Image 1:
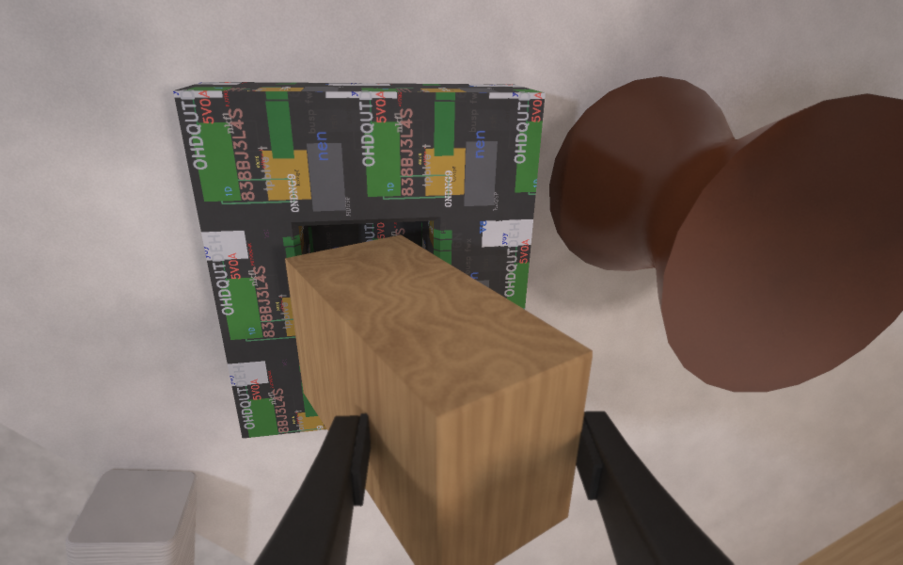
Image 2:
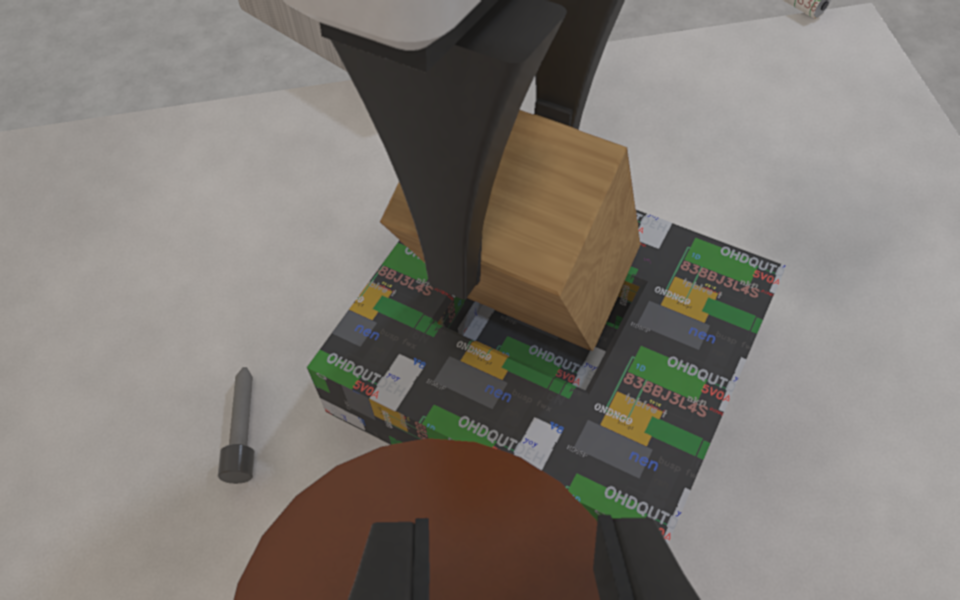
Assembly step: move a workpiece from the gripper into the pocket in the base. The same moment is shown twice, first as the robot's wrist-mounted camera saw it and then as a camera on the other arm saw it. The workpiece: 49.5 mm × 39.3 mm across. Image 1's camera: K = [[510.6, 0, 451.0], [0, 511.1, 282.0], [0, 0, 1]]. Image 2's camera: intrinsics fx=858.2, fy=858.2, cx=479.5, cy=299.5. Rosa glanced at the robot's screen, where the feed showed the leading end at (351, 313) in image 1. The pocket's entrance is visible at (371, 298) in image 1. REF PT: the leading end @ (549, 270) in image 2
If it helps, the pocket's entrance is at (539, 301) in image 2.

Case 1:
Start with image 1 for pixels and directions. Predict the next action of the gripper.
Swing the workpiece's back end 23° to the left, pivoting on its leading end. Shift the workpiece 7.4 mm to the right. Then guide it straight in.
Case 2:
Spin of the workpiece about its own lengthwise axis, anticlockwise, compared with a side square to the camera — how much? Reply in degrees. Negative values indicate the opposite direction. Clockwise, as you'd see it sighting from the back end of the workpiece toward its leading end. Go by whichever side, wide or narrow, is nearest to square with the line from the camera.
-34
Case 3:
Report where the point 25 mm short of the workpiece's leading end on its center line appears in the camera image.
(384, 346)
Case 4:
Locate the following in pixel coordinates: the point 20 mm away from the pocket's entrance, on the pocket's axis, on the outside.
(374, 326)
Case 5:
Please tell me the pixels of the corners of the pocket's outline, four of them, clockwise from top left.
(298, 227), (434, 222), (433, 358), (313, 368)
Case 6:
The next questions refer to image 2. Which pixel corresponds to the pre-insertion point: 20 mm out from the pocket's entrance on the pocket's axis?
(540, 268)
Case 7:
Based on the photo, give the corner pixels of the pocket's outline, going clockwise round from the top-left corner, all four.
(498, 226), (640, 283), (585, 387), (436, 320)
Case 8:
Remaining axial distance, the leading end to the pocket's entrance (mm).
9.3 mm
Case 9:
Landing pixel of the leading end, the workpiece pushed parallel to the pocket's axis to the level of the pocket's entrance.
(548, 285)
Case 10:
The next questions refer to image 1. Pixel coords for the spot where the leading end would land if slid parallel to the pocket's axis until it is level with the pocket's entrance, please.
(350, 300)
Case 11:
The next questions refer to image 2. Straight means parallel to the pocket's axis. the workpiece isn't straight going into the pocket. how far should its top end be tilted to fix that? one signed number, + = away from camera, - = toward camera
+22°
